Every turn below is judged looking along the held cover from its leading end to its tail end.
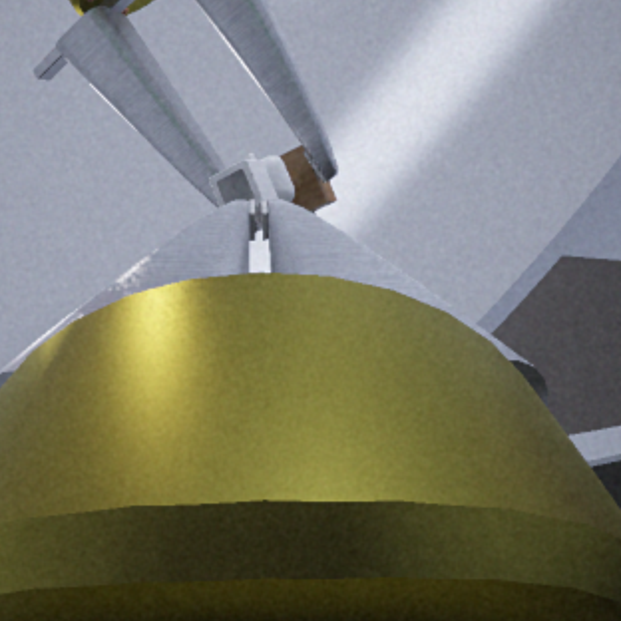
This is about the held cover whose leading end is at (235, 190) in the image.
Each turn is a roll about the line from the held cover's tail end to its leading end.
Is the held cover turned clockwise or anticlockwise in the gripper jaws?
Clockwise
